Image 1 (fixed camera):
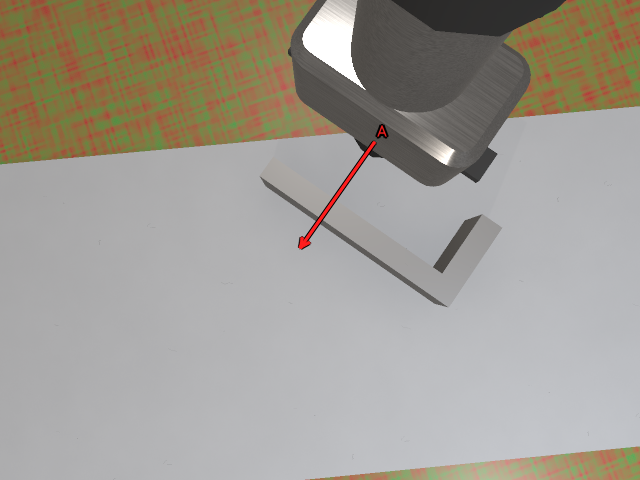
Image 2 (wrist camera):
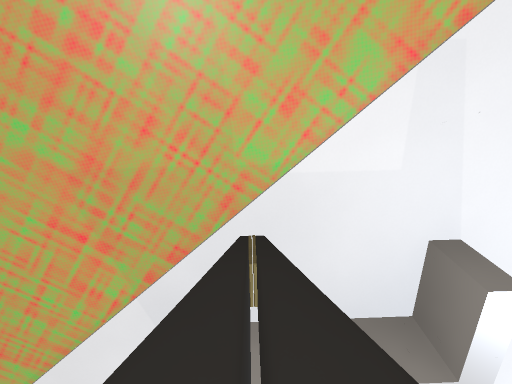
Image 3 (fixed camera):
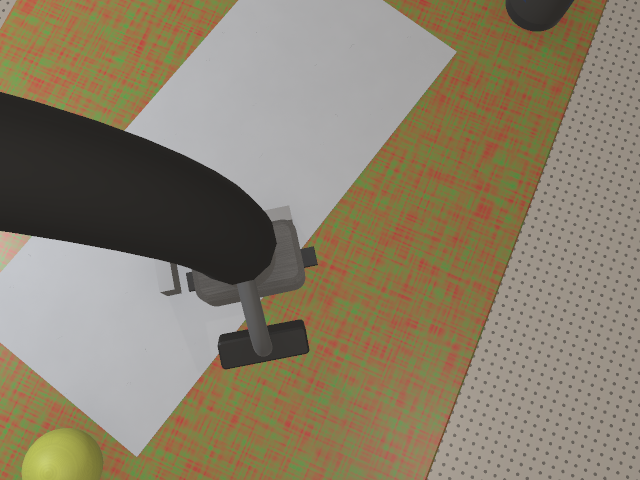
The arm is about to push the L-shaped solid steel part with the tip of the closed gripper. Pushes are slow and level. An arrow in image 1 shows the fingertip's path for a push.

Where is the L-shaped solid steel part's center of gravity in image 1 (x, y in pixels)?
(383, 238)
